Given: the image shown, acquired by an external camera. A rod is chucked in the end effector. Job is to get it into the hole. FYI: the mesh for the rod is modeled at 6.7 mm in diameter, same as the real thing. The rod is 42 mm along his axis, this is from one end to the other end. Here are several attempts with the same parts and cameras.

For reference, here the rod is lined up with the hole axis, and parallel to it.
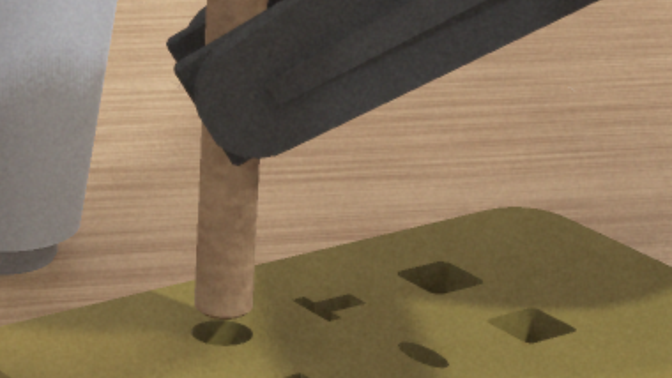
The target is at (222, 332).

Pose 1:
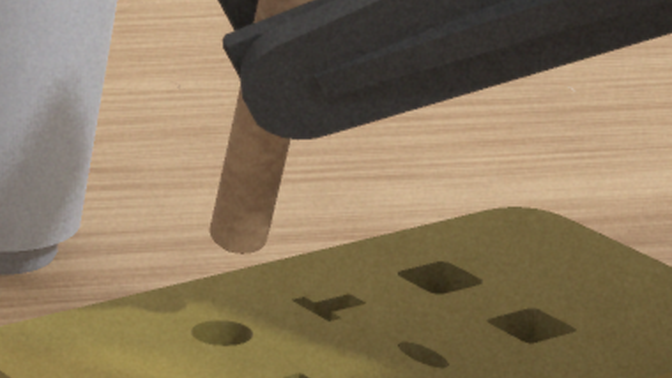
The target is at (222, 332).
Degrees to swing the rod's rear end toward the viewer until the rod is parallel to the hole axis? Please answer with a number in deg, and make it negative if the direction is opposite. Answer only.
-18

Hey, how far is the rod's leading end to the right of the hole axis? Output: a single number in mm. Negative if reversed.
+1.3

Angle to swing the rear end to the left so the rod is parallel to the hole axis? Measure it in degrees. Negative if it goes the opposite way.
+8
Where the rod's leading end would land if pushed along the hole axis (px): (233, 329)

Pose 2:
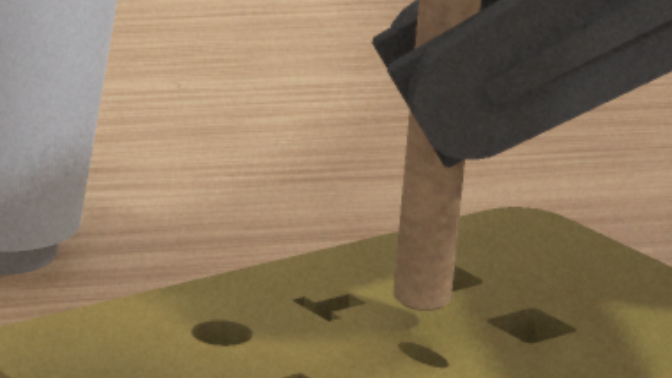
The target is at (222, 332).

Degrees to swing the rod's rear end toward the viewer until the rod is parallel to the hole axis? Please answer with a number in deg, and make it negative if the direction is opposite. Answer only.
-6

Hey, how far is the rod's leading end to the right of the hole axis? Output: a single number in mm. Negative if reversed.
+22.6

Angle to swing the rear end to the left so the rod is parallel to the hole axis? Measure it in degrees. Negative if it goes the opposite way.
+1
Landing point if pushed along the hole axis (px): (419, 329)

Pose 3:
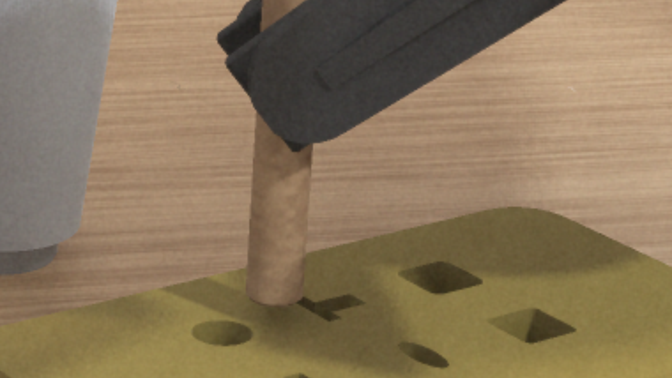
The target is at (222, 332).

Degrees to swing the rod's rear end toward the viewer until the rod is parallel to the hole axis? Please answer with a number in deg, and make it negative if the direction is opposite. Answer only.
0

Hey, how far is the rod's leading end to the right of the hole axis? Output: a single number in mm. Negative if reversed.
+5.8

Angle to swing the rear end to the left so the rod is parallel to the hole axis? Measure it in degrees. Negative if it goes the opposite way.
+1
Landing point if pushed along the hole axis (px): (272, 317)

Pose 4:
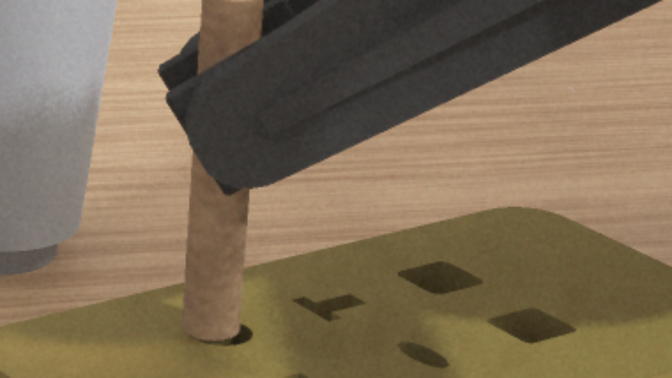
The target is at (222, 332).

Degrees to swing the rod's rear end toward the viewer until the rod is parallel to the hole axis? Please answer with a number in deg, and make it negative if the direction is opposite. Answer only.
-4

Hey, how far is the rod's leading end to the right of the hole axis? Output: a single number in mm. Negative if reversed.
-1.4

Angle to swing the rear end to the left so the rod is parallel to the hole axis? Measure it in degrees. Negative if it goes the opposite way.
+1
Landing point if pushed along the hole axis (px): (210, 333)

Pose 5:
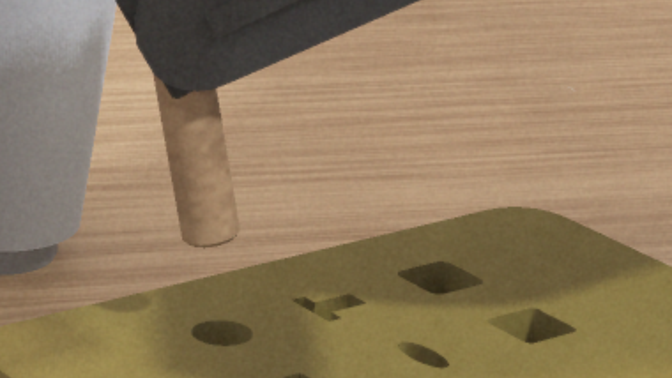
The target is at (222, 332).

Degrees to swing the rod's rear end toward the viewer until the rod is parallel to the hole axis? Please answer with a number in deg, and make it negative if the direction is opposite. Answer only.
0

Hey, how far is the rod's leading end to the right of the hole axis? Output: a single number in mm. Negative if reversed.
-1.7

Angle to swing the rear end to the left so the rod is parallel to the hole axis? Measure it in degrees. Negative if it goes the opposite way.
-11
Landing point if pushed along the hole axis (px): (207, 332)

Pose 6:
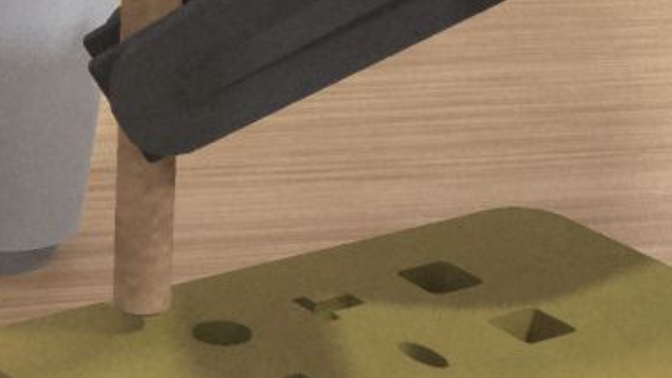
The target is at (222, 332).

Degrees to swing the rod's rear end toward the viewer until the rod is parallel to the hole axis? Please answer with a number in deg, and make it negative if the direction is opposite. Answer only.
0

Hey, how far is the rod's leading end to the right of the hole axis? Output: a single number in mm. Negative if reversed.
-9.3

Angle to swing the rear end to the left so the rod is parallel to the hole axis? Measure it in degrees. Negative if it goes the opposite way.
0
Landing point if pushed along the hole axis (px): (140, 331)

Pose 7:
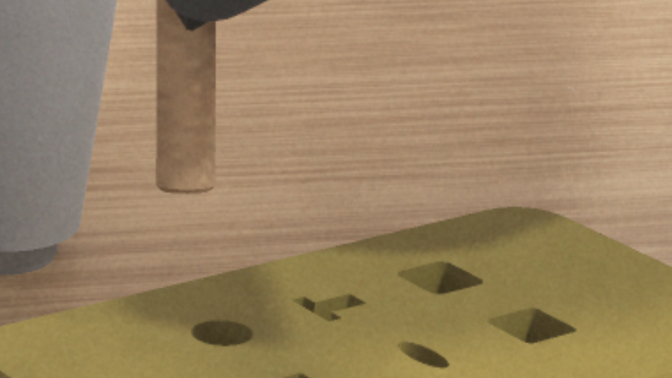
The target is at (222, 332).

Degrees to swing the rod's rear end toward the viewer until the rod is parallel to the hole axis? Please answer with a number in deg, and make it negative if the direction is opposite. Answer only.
+12

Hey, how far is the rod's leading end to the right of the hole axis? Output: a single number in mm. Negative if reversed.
-4.8

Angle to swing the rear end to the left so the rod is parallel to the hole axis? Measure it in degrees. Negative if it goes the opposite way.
-2
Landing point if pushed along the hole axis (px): (179, 332)
